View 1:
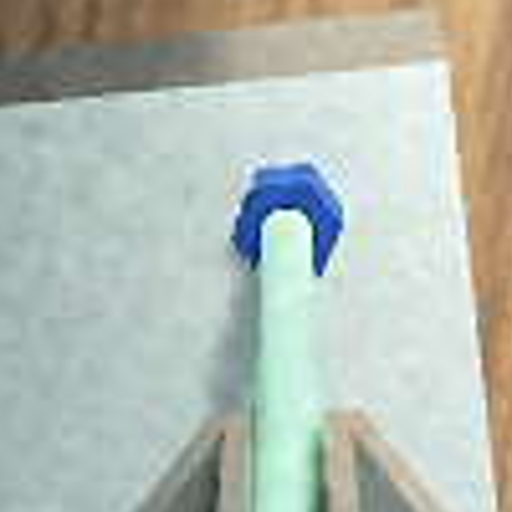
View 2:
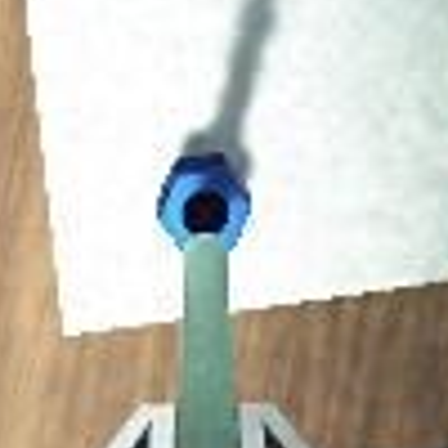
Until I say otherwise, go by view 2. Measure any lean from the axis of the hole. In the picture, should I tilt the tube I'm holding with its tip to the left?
Yes
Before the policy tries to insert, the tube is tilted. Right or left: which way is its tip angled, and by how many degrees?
Right, 3 degrees
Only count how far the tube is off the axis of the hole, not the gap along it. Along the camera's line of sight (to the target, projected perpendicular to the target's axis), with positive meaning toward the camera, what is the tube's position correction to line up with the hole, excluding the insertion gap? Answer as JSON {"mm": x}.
{"mm": 3}
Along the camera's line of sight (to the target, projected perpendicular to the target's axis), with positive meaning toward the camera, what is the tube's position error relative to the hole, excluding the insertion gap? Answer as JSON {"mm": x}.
{"mm": -3}
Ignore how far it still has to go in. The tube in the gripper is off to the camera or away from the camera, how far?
Away from the camera, 3 mm.
